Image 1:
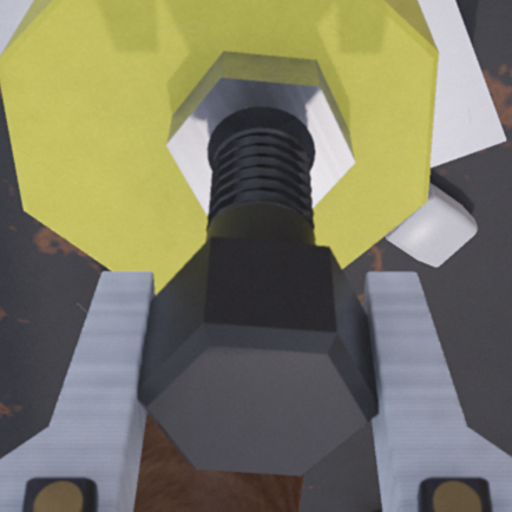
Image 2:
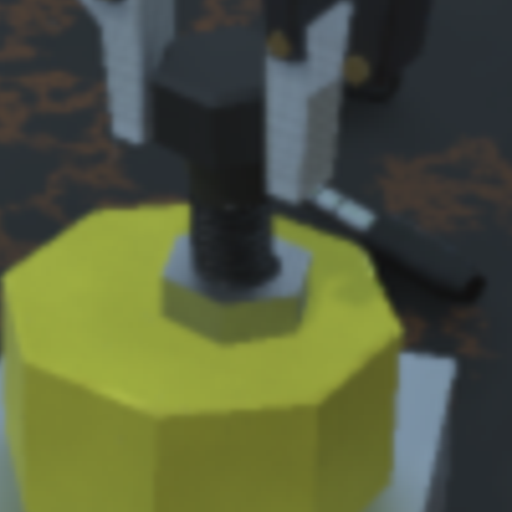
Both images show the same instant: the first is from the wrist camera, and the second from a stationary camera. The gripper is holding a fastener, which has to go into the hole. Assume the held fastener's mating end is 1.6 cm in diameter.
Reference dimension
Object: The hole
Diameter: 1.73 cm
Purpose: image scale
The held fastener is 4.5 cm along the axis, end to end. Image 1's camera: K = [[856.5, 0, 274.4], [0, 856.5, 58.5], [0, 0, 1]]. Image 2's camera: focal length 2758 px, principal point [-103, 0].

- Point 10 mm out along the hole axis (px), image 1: [261, 191]
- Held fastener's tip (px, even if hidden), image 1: [261, 164]
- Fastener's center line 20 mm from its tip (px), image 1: [260, 254]
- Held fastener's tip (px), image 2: [232, 264]
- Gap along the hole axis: 0.7 mm
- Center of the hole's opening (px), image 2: [236, 264]
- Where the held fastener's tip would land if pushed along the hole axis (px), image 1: [261, 161]
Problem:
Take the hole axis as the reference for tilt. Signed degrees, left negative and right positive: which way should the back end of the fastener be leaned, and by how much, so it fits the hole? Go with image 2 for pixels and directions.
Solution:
+3°
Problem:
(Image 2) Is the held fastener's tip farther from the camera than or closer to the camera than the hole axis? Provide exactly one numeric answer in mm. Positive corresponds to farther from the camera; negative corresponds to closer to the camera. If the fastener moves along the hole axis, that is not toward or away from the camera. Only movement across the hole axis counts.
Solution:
-1.3
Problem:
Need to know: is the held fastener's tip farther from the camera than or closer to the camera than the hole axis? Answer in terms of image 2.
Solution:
Closer
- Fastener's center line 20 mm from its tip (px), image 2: [230, 176]
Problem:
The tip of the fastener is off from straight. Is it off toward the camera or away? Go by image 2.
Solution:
away
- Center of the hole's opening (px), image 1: [261, 153]
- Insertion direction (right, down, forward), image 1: [-0.01, -0.45, 0.89]
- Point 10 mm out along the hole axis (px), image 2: [238, 218]
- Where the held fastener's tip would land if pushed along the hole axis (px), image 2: [232, 267]
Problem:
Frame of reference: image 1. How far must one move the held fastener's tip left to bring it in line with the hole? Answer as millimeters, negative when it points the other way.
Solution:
0.0
